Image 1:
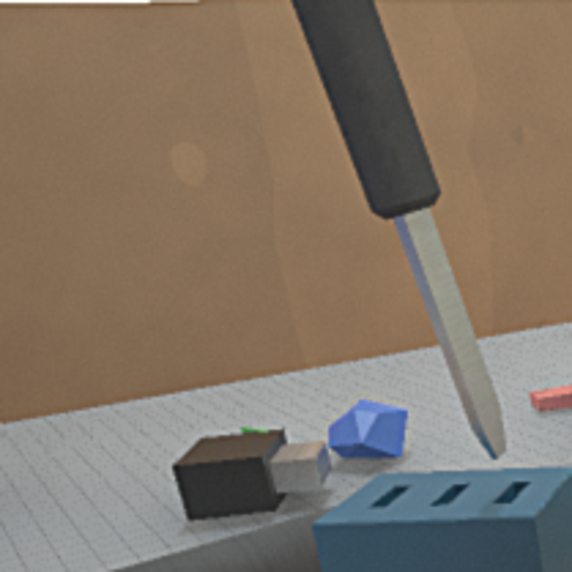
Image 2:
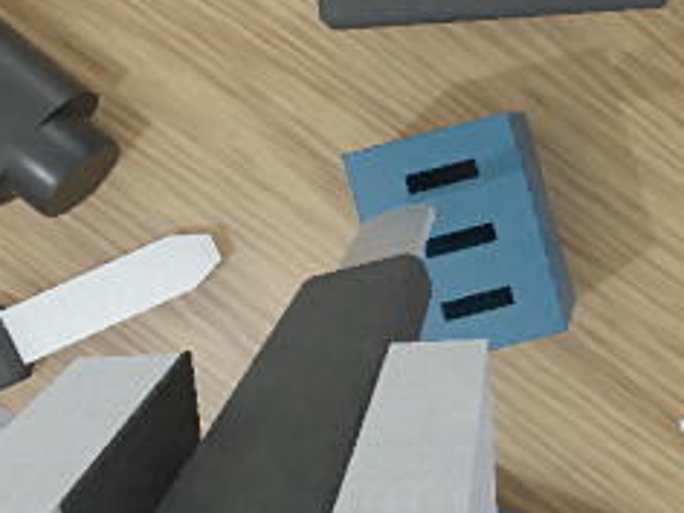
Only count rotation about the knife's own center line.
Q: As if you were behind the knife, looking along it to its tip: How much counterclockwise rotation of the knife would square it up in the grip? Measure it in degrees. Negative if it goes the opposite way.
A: -12
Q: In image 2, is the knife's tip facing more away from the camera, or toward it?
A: Away
